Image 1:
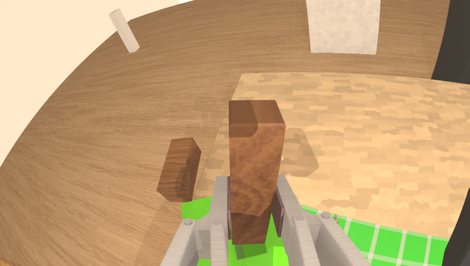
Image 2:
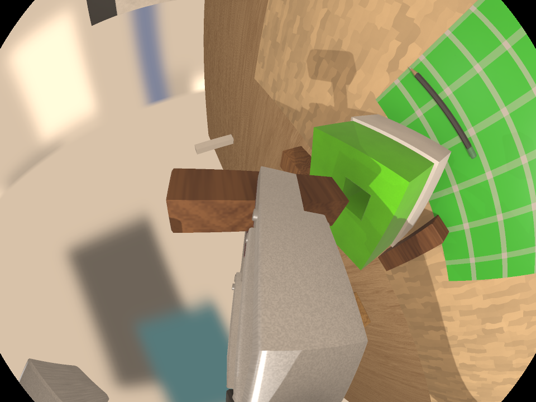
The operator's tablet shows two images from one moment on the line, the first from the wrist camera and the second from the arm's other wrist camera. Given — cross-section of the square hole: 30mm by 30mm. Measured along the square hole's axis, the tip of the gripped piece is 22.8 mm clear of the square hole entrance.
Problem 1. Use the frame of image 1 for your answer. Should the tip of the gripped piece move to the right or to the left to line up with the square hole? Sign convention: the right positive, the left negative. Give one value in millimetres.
-3
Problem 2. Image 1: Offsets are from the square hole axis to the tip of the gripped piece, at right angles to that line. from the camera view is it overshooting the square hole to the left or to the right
to the right
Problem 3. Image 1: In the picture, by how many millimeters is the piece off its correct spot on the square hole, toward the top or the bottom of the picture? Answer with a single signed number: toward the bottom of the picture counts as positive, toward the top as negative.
-5 mm
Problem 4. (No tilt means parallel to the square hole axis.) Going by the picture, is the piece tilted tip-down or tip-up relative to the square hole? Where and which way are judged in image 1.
tip-down
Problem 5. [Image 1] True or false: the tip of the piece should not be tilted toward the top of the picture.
False
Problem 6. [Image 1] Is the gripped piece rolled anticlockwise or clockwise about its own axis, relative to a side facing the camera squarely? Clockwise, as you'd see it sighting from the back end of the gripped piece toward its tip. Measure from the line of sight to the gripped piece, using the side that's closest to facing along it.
Anticlockwise
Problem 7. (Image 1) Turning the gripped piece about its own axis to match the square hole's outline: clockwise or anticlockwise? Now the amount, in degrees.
7 degrees anticlockwise
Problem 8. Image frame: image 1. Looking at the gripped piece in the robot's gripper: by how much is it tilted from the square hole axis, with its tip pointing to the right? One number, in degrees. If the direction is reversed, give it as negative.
-14
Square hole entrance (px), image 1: [248, 242]
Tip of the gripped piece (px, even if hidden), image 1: [247, 231]
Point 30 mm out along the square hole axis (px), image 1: [242, 235]
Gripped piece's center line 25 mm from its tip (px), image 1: [248, 216]
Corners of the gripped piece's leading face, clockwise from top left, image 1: [232, 220], [260, 219], [263, 242], [233, 244]
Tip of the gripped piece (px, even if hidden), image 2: [333, 201]
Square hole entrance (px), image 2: [353, 199]
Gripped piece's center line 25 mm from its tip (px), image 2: [308, 201]
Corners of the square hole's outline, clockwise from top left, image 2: [345, 177], [370, 195], [360, 220], [339, 202]
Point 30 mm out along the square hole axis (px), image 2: [329, 211]
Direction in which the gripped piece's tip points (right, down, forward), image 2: [0.93, 0.01, 0.36]
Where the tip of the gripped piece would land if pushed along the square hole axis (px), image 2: [350, 192]
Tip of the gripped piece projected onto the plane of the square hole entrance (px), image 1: [252, 237]
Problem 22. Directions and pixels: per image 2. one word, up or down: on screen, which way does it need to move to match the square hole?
down
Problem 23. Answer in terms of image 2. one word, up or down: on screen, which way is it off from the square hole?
up
